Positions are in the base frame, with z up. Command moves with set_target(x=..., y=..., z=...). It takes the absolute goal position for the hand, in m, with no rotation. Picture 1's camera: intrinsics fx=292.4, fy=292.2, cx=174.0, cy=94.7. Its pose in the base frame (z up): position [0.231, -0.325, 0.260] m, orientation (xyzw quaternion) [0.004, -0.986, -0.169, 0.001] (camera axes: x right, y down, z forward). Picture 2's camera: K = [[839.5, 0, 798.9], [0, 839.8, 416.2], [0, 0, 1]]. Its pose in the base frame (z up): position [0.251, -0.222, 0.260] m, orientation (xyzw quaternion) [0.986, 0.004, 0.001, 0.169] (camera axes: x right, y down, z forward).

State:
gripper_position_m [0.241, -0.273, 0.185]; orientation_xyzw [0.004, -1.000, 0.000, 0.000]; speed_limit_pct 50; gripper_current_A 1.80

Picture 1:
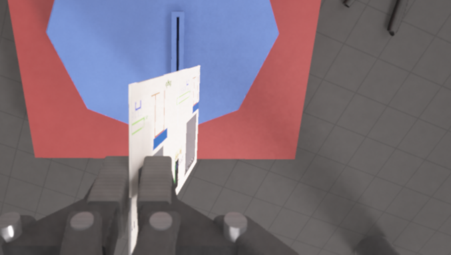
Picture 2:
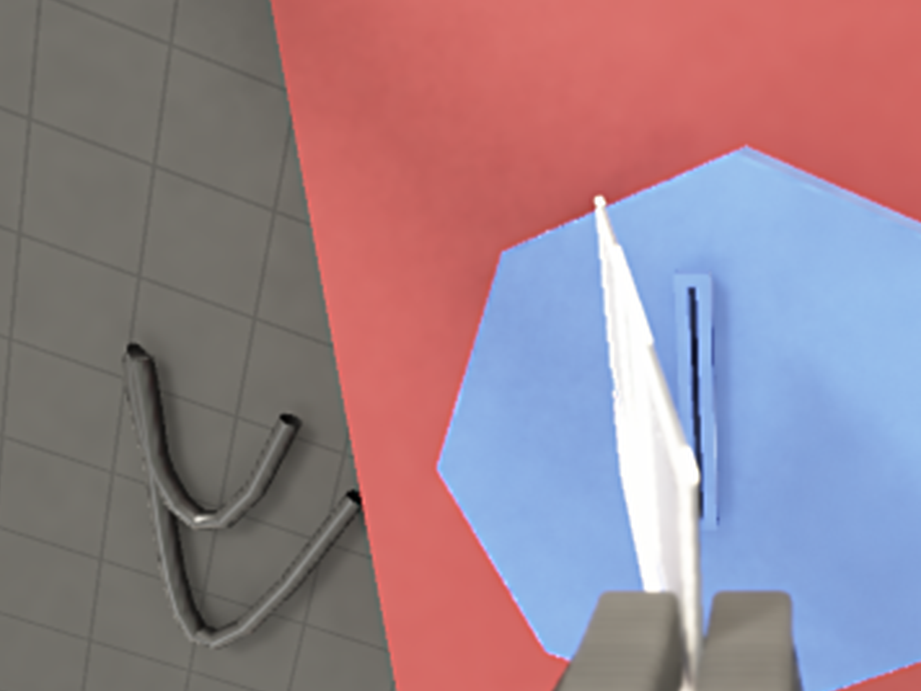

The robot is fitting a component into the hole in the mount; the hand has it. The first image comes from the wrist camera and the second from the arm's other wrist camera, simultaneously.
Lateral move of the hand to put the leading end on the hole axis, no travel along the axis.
set_target(x=0.252, y=-0.295, z=0.185)
